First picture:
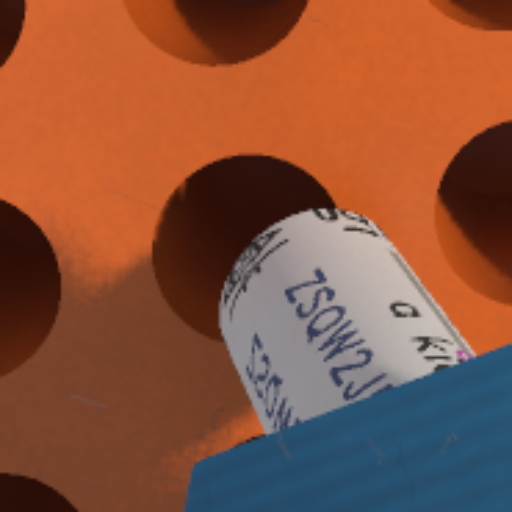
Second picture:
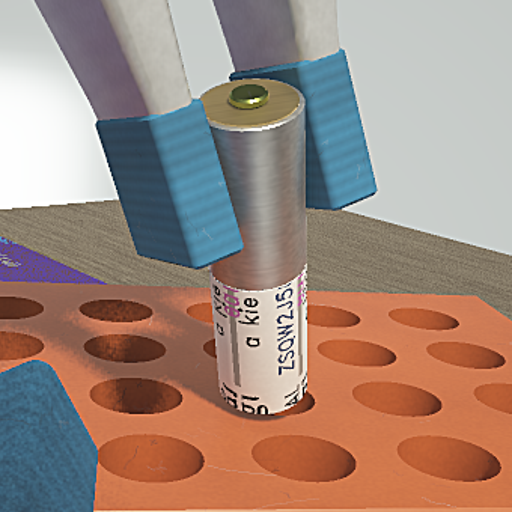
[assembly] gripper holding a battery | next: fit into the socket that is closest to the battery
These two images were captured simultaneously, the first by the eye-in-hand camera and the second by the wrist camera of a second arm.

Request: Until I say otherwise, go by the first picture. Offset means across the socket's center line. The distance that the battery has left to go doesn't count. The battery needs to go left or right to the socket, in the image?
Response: Left
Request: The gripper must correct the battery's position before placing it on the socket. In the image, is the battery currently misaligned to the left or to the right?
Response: To the right
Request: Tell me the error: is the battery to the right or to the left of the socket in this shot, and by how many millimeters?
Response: To the right, 5.4 millimeters
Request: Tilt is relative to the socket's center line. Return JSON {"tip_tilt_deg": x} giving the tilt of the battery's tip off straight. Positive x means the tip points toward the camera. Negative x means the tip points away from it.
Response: {"tip_tilt_deg": 5.2}
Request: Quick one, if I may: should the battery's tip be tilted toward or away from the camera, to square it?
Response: Away
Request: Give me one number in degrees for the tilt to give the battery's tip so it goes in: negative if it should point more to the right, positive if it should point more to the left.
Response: -22.4°
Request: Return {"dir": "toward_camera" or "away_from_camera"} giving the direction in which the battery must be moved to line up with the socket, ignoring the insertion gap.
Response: {"dir": "toward_camera"}
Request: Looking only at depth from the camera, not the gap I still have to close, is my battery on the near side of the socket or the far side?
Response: It's on the far side.
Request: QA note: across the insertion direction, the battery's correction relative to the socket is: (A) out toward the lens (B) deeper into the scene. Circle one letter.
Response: A
